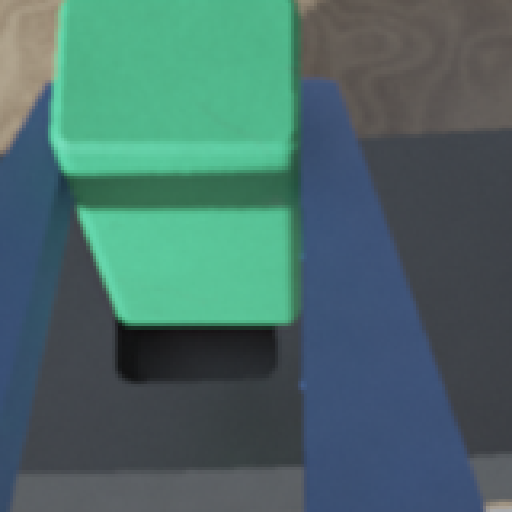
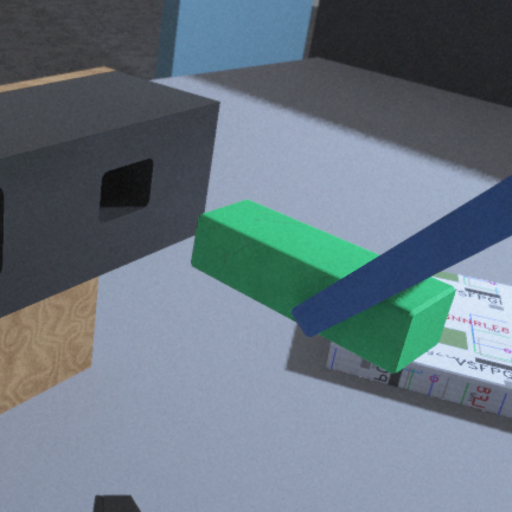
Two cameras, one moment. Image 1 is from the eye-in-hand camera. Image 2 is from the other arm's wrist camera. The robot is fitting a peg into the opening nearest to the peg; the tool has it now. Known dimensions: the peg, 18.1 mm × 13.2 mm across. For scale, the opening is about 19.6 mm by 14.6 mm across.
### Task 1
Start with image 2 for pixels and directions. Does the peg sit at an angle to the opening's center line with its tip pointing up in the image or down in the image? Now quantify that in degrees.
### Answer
Up, 1.3°
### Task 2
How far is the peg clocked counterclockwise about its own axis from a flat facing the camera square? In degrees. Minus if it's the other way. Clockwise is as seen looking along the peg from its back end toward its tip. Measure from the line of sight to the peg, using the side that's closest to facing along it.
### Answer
28.3
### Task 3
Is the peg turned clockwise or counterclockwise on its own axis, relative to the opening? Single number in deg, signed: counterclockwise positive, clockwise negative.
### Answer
-2.0
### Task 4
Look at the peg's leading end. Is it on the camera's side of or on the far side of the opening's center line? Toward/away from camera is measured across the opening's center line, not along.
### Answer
Camera's side
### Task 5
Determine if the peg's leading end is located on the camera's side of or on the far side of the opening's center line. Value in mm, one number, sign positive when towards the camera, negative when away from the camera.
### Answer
5.0
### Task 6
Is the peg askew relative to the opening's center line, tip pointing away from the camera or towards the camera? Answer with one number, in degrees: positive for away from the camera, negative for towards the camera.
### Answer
1.4
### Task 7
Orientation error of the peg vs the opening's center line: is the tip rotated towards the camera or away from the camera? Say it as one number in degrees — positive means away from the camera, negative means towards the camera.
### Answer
1.4
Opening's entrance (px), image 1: (195, 323)
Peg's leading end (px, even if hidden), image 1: (209, 262)
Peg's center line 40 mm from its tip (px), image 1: (183, 105)
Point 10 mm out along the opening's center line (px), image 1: (187, 300)
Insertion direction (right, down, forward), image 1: [0.04, 0.51, 0.86]
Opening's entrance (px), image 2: (126, 190)
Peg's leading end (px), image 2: (218, 231)
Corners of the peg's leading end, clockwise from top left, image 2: (198, 215), (246, 200), (237, 246), (190, 264)
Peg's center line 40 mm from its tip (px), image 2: (389, 312)
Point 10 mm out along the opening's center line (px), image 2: (155, 203)
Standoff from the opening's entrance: 32.4 mm
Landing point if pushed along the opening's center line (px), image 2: (115, 185)
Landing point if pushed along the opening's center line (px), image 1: (232, 341)
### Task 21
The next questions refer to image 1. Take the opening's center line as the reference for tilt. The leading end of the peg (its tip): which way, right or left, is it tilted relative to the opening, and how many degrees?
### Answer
Left, 1.9°
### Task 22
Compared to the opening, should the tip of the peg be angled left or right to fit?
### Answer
Right.
